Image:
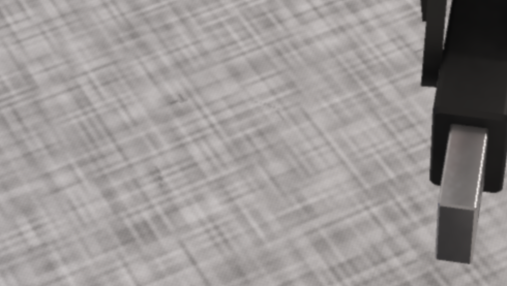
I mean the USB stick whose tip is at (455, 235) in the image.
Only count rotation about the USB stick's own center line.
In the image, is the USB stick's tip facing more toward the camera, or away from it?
Toward
